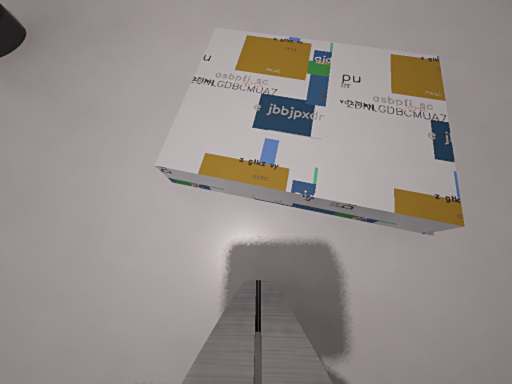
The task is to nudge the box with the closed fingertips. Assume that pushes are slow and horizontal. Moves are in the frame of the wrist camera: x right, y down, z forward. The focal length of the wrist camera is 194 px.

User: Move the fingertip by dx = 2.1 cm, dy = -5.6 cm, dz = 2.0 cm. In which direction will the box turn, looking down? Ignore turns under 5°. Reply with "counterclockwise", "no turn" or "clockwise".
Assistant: no turn

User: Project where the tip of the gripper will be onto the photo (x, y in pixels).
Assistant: [296, 166]
